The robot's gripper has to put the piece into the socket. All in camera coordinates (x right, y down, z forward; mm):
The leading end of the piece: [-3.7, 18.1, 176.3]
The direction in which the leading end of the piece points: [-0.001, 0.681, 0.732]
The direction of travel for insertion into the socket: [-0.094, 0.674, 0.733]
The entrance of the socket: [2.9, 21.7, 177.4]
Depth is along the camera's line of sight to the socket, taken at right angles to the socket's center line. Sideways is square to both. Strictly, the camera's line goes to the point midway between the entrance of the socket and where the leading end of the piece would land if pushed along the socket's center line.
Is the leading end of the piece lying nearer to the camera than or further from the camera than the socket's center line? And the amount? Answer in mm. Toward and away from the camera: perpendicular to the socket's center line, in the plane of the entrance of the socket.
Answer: further, 1.0 mm

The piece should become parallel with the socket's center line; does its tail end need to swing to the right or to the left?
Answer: right

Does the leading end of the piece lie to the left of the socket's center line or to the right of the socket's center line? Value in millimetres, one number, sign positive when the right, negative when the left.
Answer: -7.1
